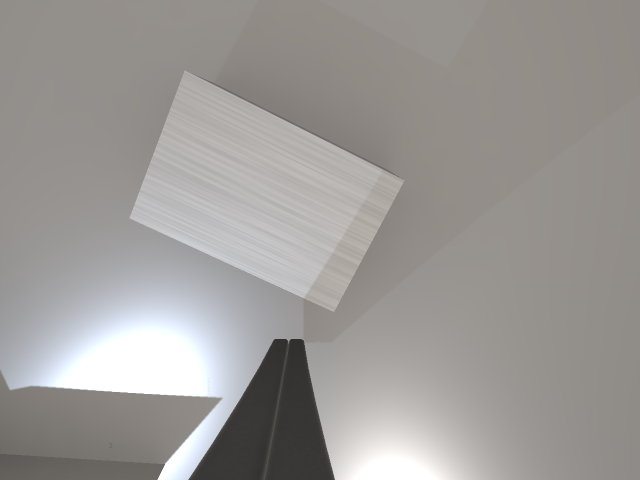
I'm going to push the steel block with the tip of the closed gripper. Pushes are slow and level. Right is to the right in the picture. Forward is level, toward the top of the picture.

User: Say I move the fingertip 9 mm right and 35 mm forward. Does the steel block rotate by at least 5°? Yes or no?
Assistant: Yes

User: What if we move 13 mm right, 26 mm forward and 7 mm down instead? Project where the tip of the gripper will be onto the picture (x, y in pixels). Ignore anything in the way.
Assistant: (336, 266)

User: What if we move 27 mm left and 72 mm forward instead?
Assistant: (168, 93)

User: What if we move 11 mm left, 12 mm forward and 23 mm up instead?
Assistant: (227, 369)

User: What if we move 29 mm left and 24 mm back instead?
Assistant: (191, 435)
